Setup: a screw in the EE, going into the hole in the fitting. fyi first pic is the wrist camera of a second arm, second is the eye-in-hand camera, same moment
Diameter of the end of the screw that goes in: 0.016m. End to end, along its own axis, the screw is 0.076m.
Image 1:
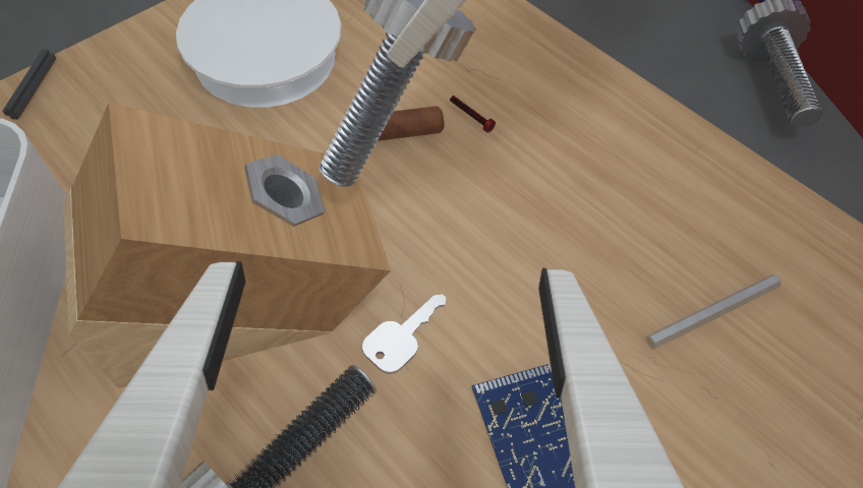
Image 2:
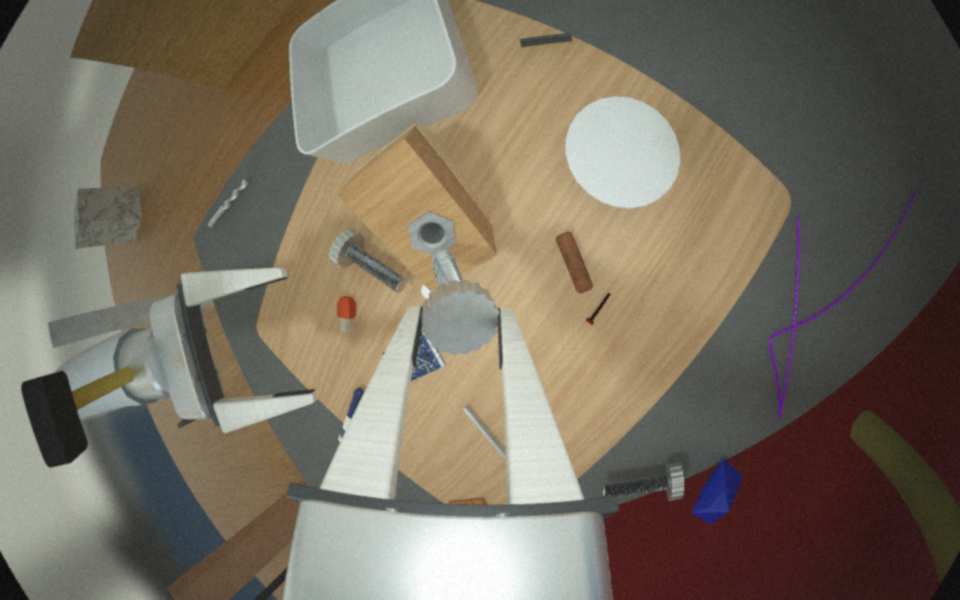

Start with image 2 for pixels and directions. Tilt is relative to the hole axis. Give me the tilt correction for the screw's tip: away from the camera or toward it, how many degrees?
Toward the camera, 10°
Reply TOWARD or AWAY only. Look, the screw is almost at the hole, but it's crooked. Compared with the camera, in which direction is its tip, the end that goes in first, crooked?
AWAY
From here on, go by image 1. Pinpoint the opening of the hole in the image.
[286, 188]
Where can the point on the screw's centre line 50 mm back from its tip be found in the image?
[393, 67]
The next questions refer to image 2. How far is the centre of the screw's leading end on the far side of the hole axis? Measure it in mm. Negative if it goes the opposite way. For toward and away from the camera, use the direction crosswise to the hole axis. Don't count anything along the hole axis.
11.6
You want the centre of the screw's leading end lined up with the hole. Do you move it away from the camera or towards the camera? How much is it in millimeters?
Towards, 11.6 mm
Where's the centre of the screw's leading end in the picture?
[443, 260]
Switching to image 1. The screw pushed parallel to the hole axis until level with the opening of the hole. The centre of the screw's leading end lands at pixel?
[320, 195]
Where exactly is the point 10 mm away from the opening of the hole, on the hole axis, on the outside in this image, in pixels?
[298, 171]
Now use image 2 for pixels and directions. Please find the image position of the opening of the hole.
[432, 234]
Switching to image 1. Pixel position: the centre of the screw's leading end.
[336, 175]
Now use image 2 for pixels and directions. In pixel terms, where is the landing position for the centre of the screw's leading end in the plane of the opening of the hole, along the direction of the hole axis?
[444, 250]
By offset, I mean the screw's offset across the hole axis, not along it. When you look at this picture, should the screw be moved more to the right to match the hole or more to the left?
left
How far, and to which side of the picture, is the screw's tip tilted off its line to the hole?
8° to the left
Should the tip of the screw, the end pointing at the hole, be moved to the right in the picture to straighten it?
Yes
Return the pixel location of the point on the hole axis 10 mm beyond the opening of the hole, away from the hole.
[430, 241]
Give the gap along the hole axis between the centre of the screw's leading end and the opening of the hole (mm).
13.0 mm
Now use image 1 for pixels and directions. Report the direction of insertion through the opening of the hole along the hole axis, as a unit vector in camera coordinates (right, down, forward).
[-0.58, 0.57, 0.58]
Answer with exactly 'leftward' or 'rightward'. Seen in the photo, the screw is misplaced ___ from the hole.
rightward
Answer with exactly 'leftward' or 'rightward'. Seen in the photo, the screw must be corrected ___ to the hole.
leftward
